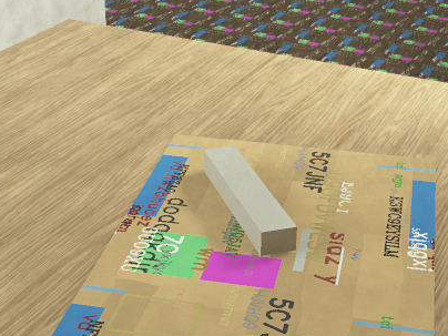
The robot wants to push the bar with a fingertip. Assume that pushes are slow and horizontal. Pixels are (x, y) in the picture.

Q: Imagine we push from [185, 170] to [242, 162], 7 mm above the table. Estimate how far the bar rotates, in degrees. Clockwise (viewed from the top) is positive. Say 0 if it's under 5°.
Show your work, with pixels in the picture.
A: In the picture, it goes mostly right.
The center of mass is at [246, 196].
The push's line passes above the center of mass.
Pushing right, above the center of mass, turns it clockwise.
Answer: 22
